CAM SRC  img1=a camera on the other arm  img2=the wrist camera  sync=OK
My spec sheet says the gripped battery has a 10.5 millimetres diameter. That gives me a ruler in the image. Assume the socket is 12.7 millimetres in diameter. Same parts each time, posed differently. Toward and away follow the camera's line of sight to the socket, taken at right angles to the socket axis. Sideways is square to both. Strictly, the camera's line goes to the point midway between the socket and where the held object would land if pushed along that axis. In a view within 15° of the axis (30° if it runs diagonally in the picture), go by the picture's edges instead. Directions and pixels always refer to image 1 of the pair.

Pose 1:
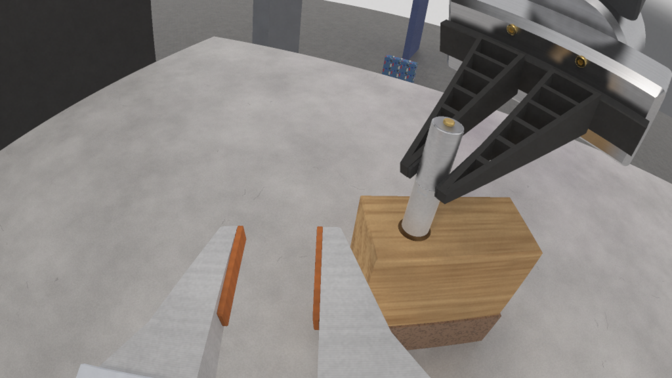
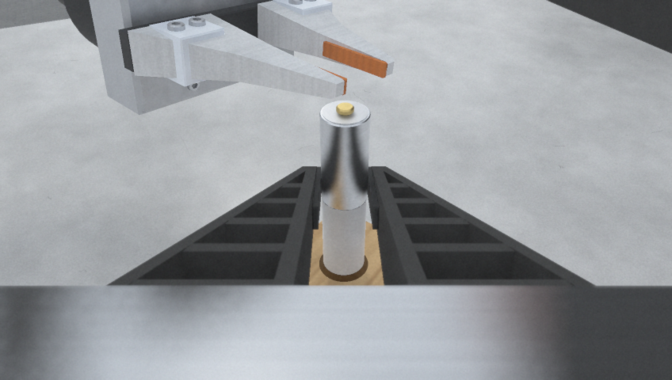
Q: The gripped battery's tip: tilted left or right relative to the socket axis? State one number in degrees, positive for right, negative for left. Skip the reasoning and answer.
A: 0

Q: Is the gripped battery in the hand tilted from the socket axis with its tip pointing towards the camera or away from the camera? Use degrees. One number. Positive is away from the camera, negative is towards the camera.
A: 0

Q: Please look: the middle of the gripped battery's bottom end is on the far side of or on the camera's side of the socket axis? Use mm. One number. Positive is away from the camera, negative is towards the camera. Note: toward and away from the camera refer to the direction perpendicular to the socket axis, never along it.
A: 0.0
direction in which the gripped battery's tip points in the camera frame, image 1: [-0.11, 0.77, 0.63]

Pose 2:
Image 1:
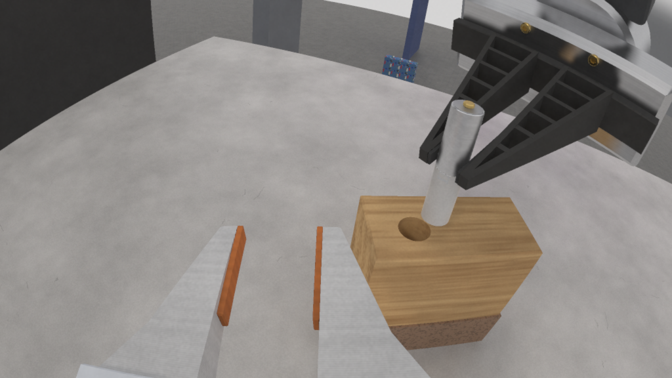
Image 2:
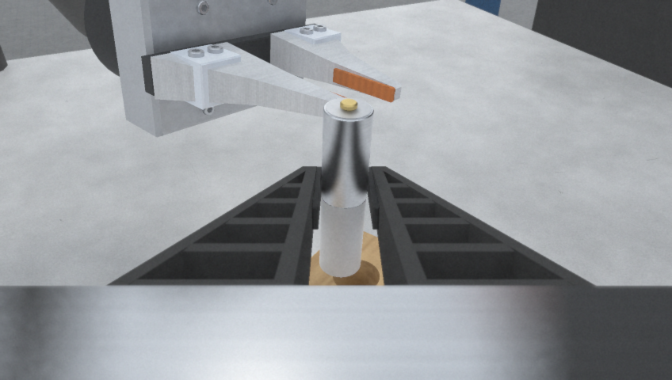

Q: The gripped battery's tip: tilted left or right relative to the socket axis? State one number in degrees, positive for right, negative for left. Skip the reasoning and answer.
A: +2

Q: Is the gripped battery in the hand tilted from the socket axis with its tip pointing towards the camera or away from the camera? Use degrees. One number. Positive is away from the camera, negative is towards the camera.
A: -1
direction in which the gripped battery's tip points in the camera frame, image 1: [-0.09, 0.79, 0.61]

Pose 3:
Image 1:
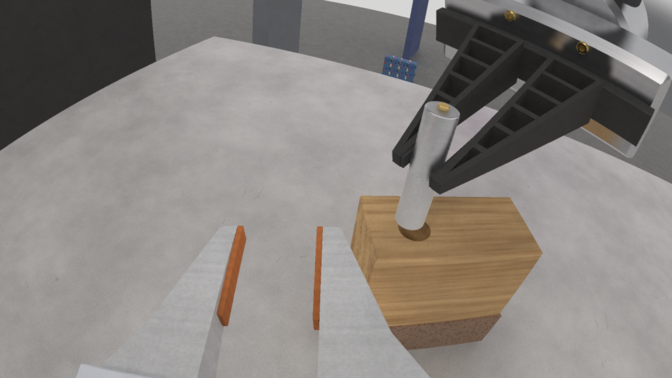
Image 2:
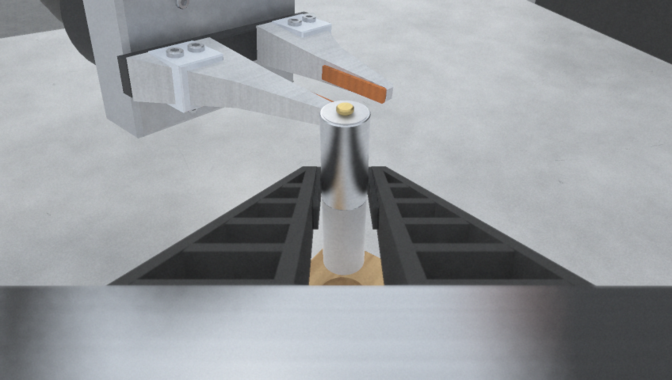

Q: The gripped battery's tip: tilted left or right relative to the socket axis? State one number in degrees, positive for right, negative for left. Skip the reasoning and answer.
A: 0

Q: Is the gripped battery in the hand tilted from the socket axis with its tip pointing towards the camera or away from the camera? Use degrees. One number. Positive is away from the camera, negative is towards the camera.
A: 0

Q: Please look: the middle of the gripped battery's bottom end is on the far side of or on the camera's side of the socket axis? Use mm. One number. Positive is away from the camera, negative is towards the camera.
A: -4.7
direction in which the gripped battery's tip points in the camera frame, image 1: [-0.11, 0.77, 0.63]

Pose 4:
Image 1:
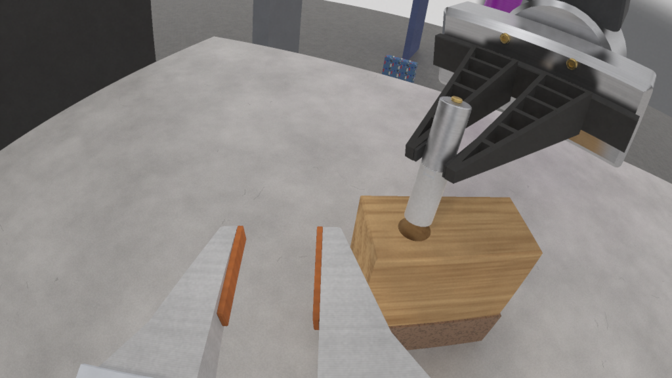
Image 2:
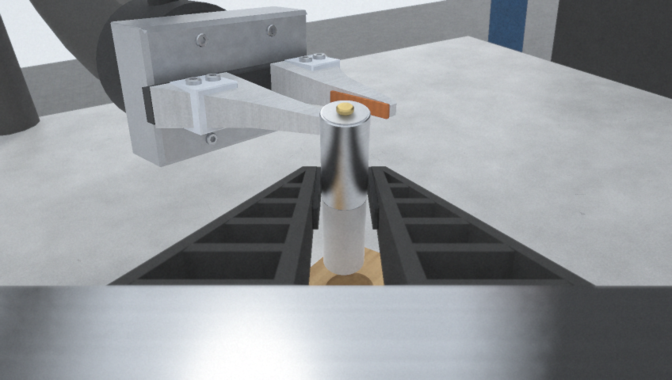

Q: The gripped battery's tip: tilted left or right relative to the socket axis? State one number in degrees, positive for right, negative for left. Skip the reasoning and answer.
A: -1

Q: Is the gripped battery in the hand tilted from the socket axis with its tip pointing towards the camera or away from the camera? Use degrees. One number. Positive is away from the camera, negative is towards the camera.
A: -10

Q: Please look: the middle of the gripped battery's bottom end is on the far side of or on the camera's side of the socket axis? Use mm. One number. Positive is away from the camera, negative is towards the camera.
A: -2.3
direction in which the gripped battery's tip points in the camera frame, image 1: [-0.18, 0.85, 0.50]

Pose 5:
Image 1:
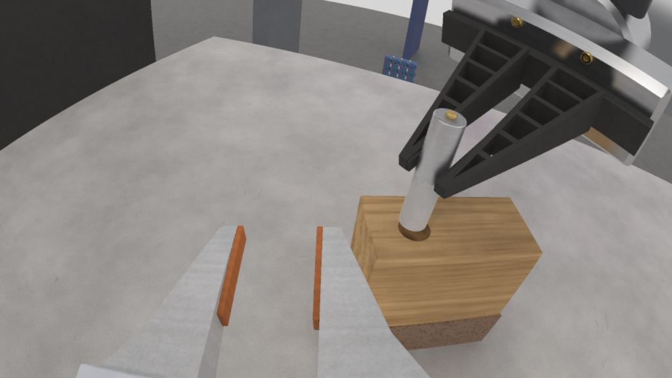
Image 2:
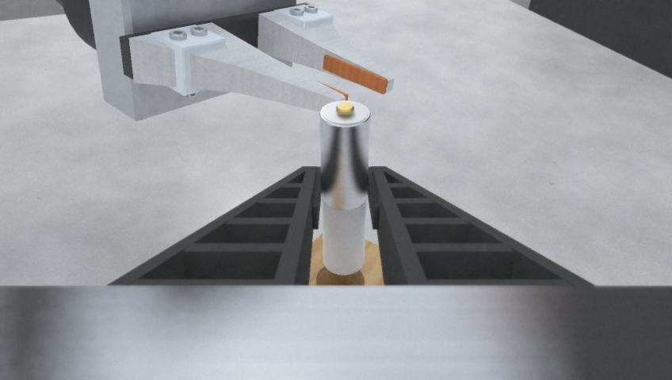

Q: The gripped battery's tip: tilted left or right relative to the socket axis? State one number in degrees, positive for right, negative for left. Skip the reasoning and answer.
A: -2

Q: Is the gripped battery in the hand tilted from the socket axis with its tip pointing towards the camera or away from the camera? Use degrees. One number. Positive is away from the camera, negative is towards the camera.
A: +1

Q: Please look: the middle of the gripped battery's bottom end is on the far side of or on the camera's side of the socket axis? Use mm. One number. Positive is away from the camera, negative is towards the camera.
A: -1.9
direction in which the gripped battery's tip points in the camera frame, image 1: [-0.13, 0.74, 0.65]
